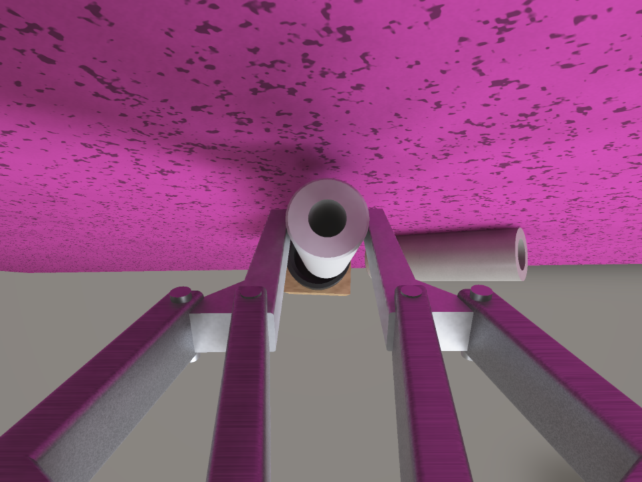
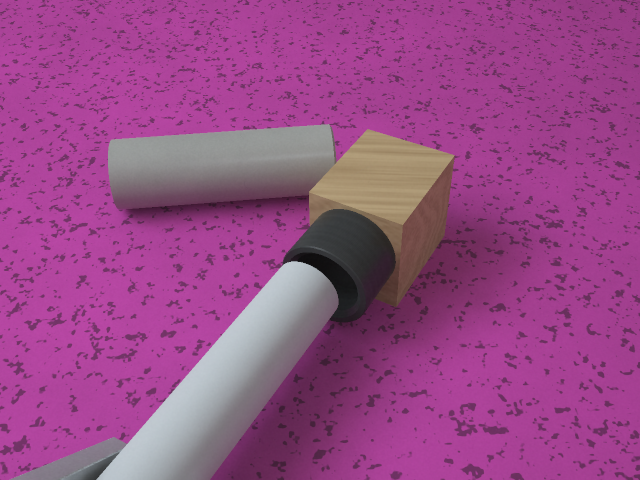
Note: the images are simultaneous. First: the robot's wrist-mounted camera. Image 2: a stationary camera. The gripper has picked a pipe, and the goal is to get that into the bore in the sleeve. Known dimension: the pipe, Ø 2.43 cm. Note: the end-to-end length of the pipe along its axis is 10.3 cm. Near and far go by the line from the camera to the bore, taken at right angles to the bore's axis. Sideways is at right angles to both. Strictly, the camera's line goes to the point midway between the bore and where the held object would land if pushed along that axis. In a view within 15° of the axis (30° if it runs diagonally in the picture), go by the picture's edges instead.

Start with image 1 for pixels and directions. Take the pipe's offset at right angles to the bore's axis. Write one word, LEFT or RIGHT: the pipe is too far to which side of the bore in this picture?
RIGHT
